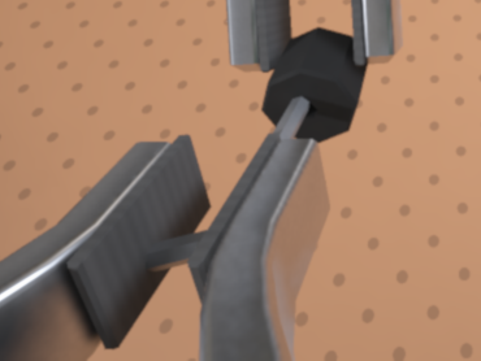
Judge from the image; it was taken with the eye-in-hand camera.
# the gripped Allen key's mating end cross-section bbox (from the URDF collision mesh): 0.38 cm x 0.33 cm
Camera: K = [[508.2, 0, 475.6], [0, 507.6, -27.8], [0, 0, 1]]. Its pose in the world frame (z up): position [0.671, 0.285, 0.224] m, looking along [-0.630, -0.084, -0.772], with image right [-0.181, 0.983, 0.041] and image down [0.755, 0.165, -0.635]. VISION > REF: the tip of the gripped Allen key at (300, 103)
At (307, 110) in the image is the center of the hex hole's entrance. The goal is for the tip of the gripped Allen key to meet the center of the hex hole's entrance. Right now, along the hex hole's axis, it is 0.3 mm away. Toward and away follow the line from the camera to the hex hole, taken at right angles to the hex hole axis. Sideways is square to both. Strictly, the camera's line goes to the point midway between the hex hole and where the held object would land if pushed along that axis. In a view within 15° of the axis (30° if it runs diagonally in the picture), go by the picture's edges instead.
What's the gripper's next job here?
Swing the gripped Allen key's tail end 4.6 deg right and 4.2 deg away from the camera, pivoting on its tip. Roll it 14.6 deg clockwise, as seen from its tail end. Shift the gripped Allen key 0.0017 m right and 0.0015 m away from the camera. Then guide it straight in.
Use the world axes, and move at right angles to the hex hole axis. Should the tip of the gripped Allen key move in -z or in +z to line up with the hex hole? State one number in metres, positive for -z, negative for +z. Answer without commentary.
+0.0019
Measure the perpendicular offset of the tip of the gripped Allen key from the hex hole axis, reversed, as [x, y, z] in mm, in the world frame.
[0.6, 1.2, -1.9]
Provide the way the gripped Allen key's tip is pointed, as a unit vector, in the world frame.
[-0.85, -0.14, -0.51]
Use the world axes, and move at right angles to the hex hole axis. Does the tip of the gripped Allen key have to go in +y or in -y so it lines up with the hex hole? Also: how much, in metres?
+y, 0.0012 m
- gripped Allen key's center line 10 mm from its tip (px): (283, 135)
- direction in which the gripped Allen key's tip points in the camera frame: [0.00, -0.34, 0.94]
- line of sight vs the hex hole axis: 42.9 deg
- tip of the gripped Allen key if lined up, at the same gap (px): (307, 111)
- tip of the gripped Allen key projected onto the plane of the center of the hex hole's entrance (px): (301, 102)
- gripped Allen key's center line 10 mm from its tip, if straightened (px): (286, 139)
